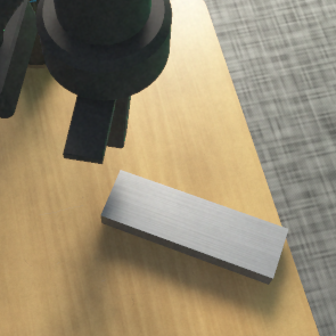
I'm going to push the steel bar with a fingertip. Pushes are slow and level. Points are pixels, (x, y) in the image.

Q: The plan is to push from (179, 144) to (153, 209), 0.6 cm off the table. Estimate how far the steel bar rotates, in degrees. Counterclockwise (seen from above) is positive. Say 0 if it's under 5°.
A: 19
